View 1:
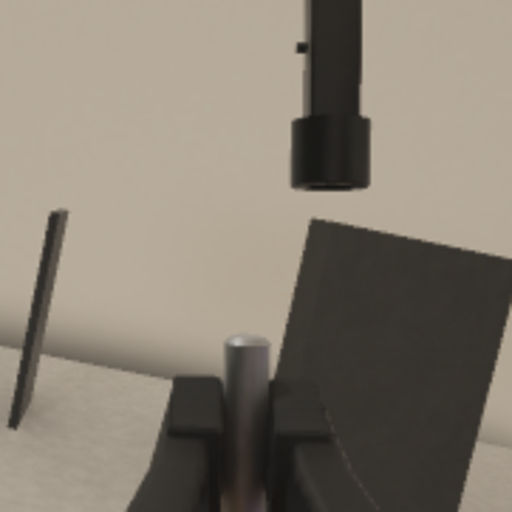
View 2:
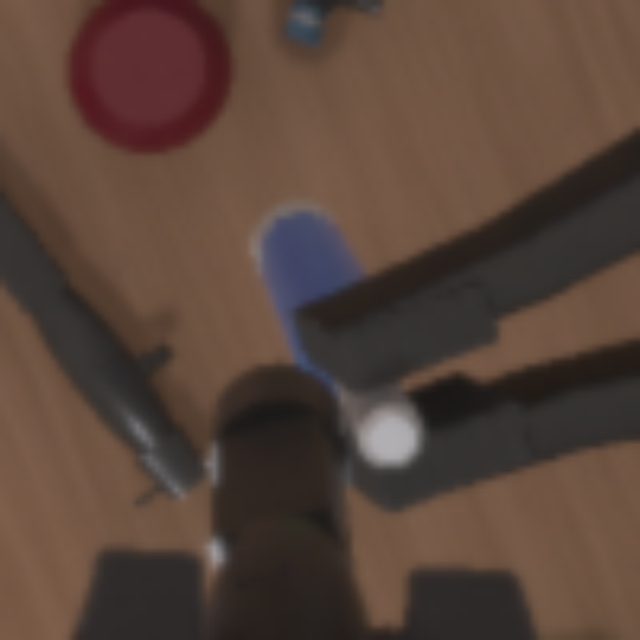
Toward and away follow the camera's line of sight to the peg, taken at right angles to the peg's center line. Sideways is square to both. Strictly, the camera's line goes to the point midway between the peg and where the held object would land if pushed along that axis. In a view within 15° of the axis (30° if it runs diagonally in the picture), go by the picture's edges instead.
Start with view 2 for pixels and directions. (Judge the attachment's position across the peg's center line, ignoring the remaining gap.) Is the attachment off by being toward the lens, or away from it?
Toward the lens, 14 mm.
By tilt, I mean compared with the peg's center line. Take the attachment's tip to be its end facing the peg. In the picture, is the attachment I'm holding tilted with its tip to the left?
No
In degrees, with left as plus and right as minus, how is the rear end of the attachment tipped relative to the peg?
+5.2°
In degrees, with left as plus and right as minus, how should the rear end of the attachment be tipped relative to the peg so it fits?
-5.2°
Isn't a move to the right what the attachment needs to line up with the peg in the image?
Yes
